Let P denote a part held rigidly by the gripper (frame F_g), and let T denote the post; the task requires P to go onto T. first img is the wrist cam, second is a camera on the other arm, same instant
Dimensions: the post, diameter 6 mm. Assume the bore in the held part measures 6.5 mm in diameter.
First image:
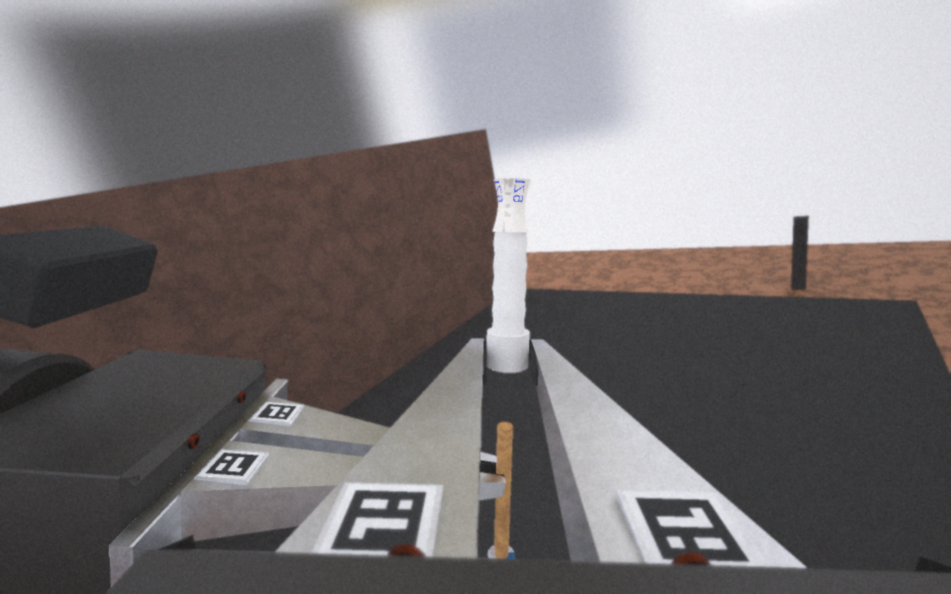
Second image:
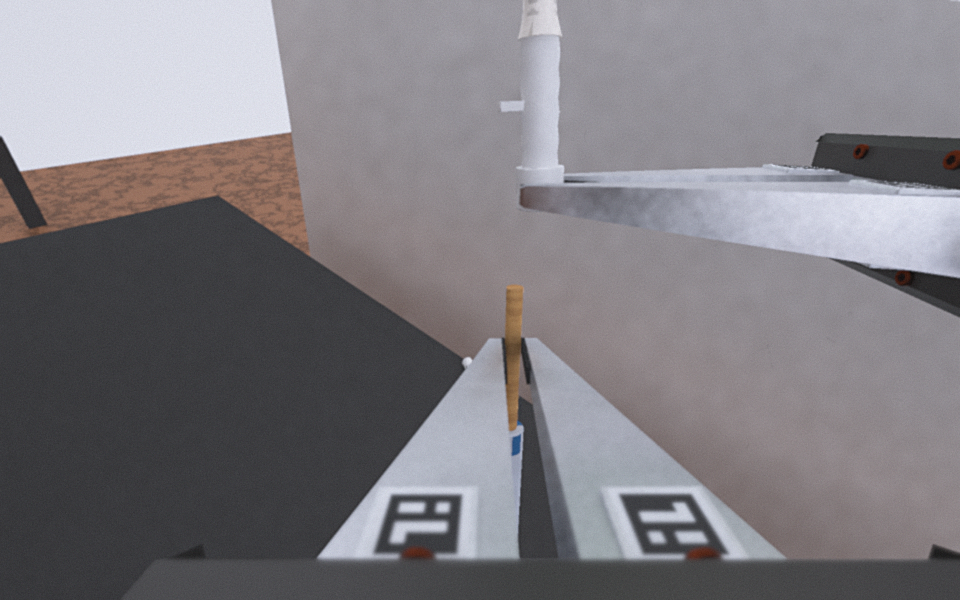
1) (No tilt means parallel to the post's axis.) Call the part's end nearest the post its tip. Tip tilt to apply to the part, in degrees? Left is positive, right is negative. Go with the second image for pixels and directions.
+3°
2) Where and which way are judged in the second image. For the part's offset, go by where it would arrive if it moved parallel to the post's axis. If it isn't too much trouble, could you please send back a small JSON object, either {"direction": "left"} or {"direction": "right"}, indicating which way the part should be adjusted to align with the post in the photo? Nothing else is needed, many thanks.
{"direction": "left"}
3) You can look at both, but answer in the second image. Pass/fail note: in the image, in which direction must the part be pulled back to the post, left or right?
Left
